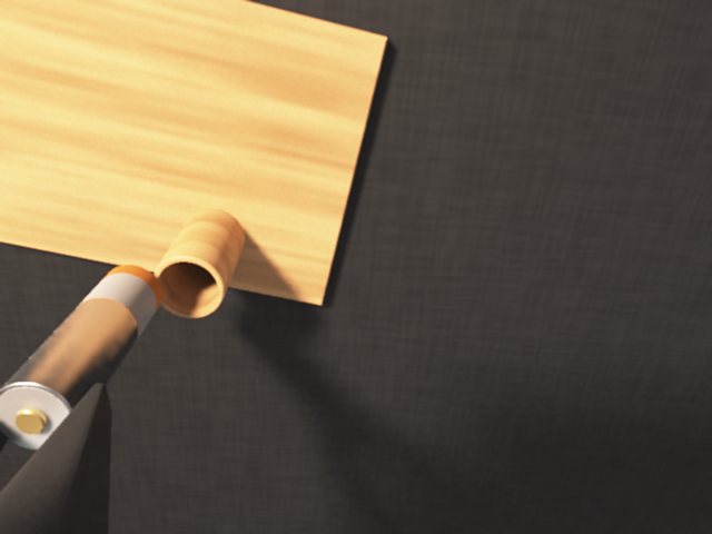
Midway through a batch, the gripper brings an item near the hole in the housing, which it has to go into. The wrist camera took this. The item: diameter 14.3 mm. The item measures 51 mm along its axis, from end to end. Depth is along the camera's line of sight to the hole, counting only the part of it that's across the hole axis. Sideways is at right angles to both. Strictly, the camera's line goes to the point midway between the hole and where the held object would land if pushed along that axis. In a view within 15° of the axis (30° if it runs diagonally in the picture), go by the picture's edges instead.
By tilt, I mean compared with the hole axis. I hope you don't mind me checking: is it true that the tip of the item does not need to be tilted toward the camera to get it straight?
No
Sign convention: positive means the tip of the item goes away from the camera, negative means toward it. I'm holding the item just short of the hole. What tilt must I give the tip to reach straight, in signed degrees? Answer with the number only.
-3
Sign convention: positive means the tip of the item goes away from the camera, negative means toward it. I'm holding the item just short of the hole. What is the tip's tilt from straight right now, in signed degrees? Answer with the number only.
3
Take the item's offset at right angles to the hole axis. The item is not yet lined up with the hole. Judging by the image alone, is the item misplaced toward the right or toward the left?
Toward the left
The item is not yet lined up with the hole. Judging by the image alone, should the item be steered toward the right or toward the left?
Toward the right
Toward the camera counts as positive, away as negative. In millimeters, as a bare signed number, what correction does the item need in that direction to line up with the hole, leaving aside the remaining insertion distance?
7.4
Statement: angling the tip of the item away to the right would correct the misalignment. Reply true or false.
false
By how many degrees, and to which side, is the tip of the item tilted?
2° to the right
